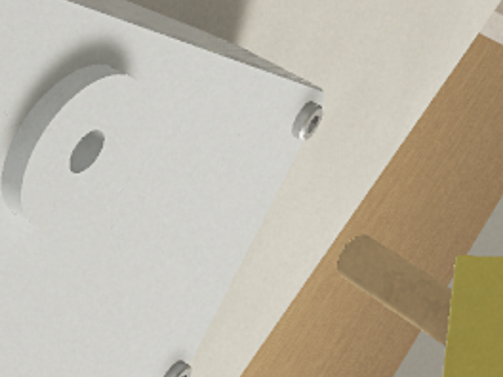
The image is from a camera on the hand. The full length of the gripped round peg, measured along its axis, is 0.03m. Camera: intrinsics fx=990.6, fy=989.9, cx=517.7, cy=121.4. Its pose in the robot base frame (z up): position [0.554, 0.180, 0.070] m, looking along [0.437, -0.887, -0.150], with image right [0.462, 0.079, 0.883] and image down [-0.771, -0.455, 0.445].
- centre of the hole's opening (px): (87,151)
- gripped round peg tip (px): (350,253)
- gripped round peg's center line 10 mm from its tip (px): (432,306)
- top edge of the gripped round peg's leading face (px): (360,238)
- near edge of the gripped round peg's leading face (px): (342,247)
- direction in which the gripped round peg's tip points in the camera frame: [-0.78, -0.40, 0.48]
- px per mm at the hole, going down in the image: 10.5
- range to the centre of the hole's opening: 10.6 cm
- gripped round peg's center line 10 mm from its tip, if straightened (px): (446,305)
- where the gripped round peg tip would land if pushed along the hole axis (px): (86,110)
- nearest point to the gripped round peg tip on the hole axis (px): (341,291)

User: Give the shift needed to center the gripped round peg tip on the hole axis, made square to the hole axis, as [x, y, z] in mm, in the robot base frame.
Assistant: [-2.3, -4.9, 0.0]

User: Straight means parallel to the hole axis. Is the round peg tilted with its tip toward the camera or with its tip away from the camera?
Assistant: It's tilted 19° with its tip away from the camera.

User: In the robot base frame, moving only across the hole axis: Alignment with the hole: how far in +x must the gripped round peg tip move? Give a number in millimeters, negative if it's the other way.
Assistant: -2.3

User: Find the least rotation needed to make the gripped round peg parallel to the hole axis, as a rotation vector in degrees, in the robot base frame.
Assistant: [18, 9, 0]

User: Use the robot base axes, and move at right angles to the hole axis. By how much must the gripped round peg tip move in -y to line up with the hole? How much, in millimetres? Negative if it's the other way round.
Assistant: +4.9

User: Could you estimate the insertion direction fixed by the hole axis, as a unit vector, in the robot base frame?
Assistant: [0.00, 0.00, -1.00]

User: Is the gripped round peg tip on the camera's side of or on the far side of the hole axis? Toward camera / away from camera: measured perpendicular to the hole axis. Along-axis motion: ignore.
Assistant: camera's side

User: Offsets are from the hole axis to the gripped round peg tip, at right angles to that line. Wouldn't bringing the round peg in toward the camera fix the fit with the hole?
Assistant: No
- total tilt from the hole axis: 20°
